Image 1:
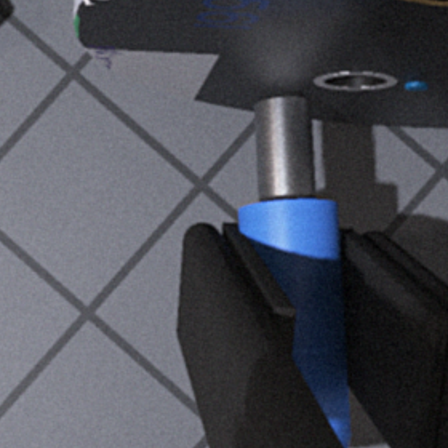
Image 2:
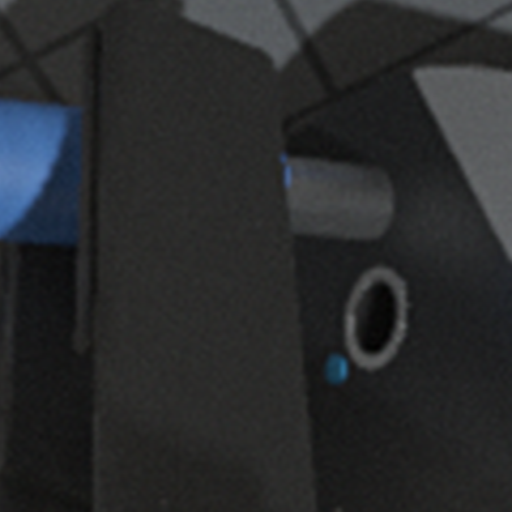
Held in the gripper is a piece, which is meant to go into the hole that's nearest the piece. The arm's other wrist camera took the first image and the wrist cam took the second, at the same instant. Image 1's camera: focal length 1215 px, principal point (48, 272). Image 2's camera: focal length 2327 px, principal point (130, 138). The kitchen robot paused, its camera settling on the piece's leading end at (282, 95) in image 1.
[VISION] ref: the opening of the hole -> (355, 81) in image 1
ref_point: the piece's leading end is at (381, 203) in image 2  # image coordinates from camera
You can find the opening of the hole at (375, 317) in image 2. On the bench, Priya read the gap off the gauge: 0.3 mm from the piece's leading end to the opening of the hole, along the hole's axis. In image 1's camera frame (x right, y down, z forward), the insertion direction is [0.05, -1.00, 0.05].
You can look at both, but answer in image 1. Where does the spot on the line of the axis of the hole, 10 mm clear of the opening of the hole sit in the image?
(351, 189)
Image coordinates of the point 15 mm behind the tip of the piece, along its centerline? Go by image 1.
(289, 248)
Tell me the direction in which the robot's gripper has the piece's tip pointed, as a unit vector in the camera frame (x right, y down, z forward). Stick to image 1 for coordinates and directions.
[-0.03, -0.99, 0.10]
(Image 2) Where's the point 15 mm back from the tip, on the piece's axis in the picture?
(204, 187)
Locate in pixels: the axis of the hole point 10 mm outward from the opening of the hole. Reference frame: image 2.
(261, 297)
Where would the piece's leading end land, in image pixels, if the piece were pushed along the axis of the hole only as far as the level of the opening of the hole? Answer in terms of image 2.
(384, 204)
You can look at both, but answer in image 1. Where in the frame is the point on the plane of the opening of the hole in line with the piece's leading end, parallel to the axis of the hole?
(282, 92)
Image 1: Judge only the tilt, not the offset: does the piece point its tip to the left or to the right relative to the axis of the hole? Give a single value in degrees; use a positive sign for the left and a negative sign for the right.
5
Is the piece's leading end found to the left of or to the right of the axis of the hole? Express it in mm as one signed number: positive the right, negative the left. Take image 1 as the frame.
-6.7
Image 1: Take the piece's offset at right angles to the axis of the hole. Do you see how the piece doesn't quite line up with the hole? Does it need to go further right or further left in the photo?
It needs to go further right.
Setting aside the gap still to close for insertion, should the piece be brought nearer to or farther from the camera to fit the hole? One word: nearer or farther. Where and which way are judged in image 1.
nearer
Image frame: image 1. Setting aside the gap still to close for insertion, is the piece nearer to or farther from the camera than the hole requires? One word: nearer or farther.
farther
